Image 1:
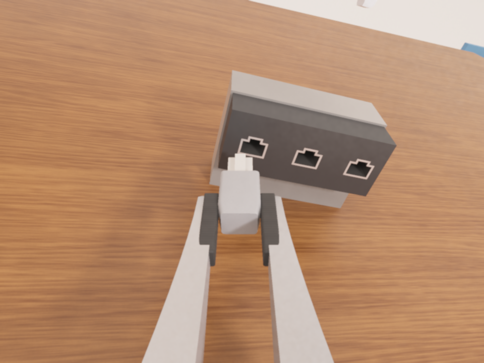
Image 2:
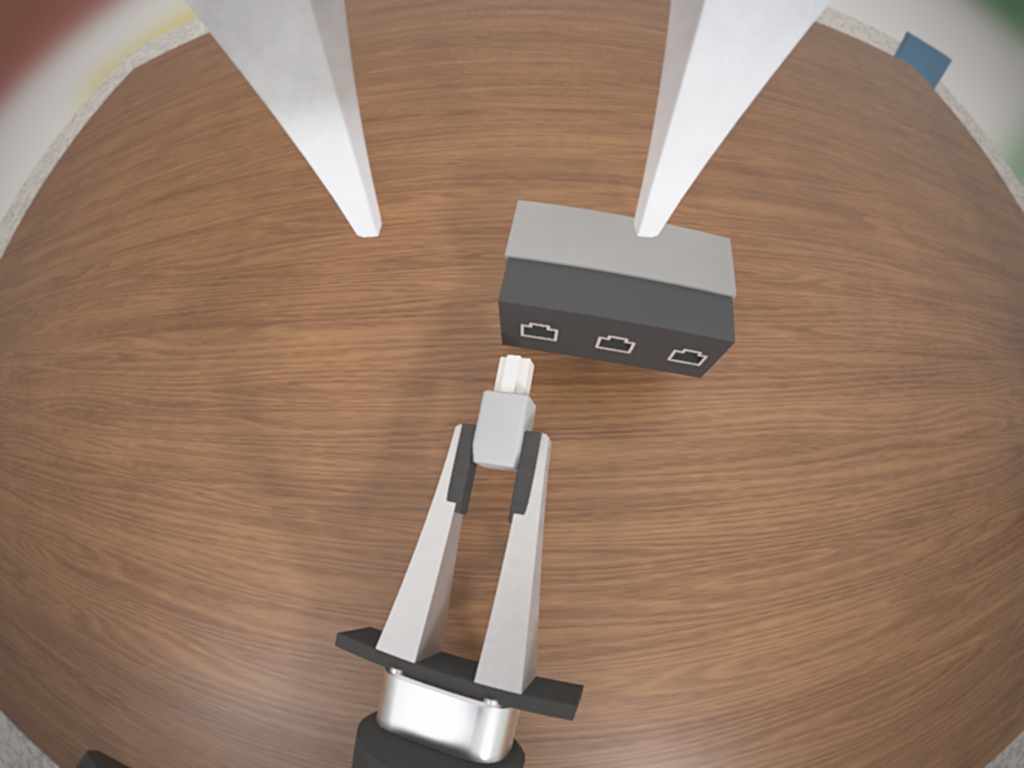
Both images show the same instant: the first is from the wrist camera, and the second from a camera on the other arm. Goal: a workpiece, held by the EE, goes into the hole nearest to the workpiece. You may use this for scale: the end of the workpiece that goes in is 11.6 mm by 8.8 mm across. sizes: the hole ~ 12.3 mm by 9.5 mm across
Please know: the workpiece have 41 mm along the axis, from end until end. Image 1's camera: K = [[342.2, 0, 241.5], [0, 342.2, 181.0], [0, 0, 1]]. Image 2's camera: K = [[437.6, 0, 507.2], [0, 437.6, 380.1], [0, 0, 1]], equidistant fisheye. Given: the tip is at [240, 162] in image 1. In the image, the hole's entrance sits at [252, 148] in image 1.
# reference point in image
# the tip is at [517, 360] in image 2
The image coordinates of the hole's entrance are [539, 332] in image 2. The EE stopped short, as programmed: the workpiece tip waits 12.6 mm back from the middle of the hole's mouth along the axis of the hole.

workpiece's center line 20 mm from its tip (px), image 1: [239, 189]
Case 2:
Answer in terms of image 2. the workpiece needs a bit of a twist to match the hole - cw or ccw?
cw
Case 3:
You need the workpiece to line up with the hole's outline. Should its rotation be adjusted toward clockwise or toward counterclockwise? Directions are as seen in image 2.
It should be adjusted toward clockwise.
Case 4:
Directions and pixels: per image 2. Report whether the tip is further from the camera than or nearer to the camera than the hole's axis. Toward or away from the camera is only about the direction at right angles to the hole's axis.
further
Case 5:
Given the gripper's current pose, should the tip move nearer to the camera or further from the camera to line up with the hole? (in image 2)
nearer
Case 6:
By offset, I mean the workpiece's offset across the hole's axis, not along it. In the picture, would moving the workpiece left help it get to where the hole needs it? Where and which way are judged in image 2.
No
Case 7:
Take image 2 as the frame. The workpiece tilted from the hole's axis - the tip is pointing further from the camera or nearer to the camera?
nearer
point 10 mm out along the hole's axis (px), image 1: [253, 159]
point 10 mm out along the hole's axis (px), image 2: [535, 355]
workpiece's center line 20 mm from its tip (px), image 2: [508, 410]
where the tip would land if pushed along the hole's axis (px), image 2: [523, 332]
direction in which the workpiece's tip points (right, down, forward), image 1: [0.01, -0.64, 0.76]
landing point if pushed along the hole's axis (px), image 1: [240, 148]
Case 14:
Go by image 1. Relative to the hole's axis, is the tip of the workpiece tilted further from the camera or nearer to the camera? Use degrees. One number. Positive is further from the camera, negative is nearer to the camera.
-2.2
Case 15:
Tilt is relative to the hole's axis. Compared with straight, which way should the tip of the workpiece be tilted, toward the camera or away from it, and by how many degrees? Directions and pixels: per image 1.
Away from the camera, 2.2°
